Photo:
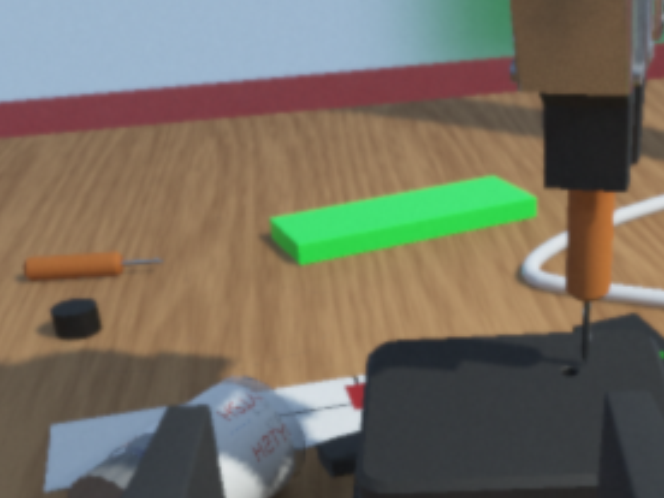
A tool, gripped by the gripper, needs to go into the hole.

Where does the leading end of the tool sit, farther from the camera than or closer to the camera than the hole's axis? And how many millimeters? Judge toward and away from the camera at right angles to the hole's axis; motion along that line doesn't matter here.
Farther, 3 mm
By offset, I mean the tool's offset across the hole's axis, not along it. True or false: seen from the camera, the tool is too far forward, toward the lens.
False
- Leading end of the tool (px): (585, 363)
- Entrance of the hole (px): (569, 371)
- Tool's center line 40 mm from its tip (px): (590, 218)
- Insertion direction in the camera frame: [0.07, 0.81, 0.59]
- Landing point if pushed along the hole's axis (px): (584, 364)
